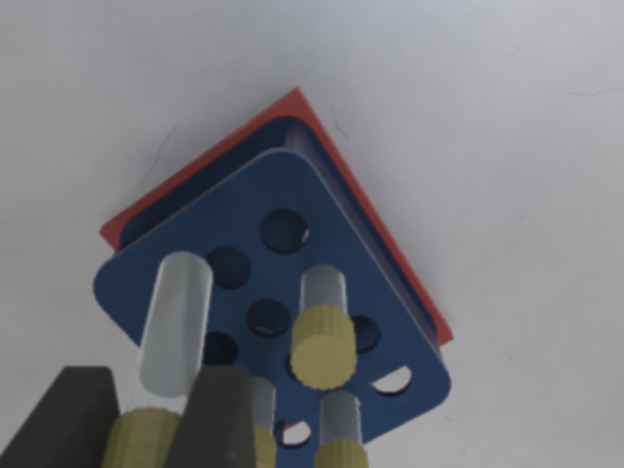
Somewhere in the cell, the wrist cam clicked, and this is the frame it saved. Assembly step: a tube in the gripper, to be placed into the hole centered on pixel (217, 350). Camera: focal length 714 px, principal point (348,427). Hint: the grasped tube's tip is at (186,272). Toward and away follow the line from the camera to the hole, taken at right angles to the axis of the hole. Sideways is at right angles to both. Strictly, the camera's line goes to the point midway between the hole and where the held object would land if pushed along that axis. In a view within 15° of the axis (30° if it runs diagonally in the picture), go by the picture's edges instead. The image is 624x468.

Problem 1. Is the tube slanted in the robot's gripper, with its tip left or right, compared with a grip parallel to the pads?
Left
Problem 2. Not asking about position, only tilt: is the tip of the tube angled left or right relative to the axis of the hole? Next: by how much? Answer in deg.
Left, 4°
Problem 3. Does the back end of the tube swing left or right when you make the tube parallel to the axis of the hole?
Left
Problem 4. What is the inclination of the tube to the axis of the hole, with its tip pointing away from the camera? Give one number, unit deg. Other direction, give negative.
-4
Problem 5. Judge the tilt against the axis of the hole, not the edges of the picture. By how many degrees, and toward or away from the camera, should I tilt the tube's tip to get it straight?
4 degrees, away from the camera.
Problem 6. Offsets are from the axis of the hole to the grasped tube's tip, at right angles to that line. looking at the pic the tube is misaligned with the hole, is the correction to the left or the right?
to the right
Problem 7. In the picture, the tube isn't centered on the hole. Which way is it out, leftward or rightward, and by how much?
Leftward, 12 mm
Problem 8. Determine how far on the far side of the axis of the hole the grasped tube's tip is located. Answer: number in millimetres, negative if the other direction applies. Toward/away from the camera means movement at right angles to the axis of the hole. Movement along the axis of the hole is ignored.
-31
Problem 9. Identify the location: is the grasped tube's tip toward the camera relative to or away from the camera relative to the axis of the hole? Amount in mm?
Toward, 31 mm
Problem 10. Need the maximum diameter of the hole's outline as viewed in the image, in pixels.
45 px
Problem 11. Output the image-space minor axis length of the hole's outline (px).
37 px
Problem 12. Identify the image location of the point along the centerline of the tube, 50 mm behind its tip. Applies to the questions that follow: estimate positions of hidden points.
(157,424)
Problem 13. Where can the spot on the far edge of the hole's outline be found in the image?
(212,367)
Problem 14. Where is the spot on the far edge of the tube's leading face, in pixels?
(181,291)
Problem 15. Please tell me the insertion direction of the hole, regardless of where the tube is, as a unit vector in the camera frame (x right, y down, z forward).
[-0.03, -0.60, 0.80]
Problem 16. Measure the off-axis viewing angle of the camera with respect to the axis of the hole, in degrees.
32°
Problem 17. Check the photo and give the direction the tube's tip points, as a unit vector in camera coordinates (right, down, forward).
[-0.07, -0.67, 0.73]
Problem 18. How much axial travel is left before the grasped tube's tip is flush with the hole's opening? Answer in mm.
23 mm
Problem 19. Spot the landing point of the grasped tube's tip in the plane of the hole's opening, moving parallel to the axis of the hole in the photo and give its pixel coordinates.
(200,232)
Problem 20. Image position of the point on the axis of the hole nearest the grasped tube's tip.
(206,397)
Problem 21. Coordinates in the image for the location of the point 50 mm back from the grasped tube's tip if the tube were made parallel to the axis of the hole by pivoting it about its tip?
(141,402)
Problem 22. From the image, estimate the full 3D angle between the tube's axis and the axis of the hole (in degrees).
6°
